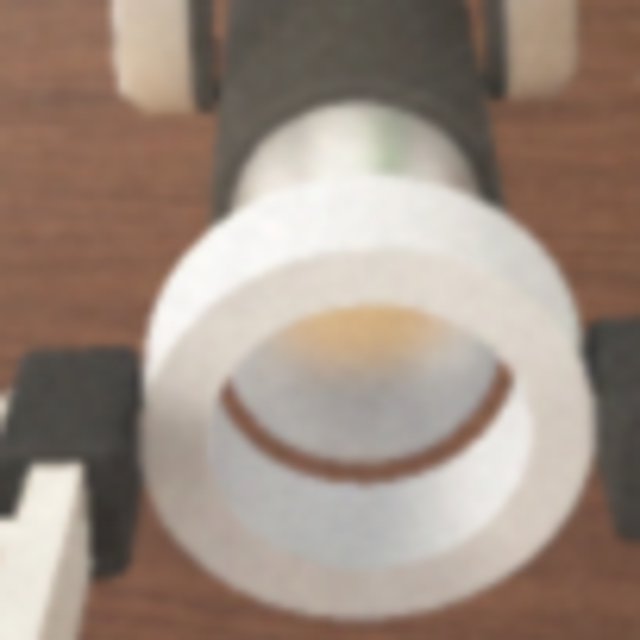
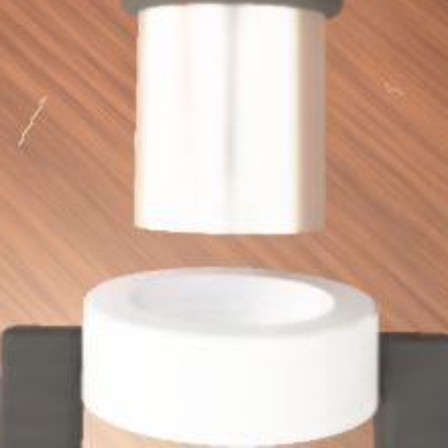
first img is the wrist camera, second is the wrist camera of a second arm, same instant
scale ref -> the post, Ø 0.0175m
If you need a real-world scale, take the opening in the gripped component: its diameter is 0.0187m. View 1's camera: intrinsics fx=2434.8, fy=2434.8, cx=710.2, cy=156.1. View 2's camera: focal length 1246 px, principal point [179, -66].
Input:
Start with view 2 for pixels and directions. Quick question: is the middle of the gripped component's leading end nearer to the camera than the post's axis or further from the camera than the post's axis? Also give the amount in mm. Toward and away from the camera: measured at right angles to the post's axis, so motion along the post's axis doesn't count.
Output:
nearer, 1.7 mm

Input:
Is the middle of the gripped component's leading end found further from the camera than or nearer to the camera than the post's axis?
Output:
nearer

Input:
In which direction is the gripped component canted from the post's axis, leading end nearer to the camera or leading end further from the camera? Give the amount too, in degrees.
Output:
nearer, 6 degrees

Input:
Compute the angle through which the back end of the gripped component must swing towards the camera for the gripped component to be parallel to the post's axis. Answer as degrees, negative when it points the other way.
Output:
6

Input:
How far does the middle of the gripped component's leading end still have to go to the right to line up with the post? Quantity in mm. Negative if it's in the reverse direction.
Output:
-0.2
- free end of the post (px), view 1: [364, 341]
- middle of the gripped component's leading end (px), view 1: [366, 360]
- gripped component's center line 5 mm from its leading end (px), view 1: [368, 407]
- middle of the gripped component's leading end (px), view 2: [230, 297]
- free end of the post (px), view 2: [229, 226]
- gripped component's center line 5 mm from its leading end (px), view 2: [229, 354]
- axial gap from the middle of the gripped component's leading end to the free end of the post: 6.2 mm
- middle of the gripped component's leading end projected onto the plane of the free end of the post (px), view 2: [230, 227]
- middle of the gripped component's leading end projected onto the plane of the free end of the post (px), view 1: [364, 316]
